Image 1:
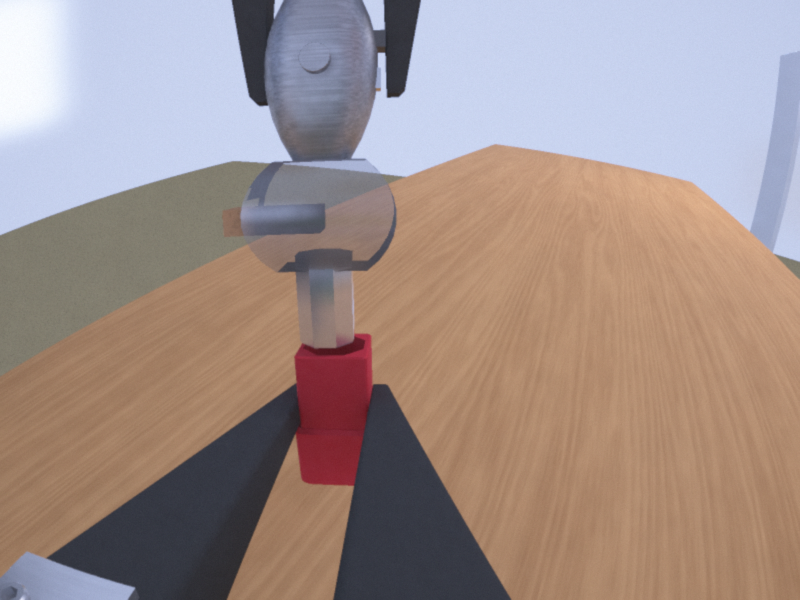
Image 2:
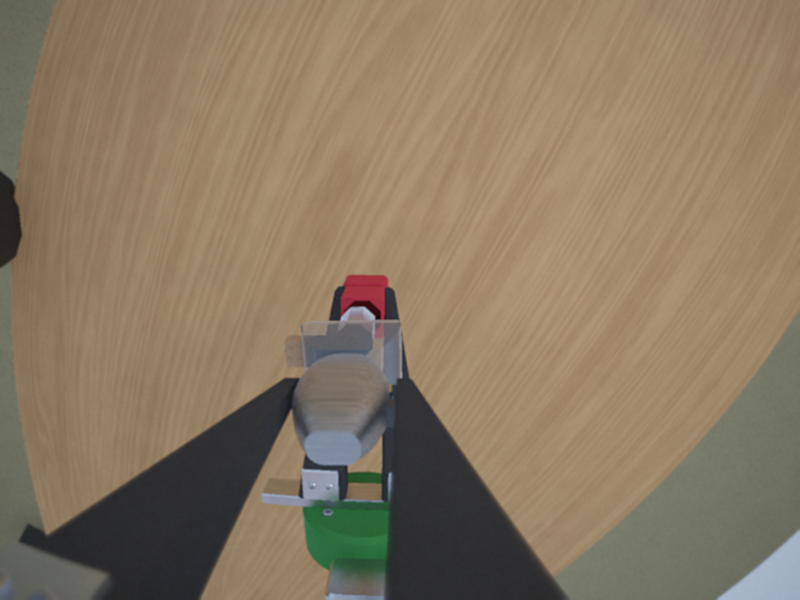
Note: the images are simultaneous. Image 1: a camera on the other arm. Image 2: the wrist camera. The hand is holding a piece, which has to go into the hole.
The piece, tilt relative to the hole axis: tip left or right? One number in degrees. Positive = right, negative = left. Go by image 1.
0

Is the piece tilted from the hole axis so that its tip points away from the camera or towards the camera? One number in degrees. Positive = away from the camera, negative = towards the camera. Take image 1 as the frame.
+1

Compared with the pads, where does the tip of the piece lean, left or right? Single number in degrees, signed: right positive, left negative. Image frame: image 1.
-2

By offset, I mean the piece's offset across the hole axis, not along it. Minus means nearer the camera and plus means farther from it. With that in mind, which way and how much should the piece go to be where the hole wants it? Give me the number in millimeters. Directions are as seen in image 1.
+0.8 mm

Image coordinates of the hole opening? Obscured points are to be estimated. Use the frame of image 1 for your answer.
(334, 344)

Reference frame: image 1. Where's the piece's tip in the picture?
(328, 338)

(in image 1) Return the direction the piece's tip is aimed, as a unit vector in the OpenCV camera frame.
[0.00, 0.96, 0.28]

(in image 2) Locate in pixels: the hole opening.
(362, 318)

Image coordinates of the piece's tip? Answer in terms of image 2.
(358, 322)

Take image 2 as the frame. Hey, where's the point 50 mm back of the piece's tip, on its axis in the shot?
(346, 379)

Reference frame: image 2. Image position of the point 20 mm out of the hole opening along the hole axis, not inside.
(358, 335)

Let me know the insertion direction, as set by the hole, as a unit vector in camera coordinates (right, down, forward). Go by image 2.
[-0.02, -0.26, 0.96]

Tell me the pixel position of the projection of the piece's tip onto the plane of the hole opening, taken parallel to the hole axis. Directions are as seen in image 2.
(358, 320)

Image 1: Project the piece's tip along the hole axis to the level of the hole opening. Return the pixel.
(328, 345)

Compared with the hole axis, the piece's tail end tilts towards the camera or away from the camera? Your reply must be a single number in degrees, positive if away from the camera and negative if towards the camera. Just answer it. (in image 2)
+1
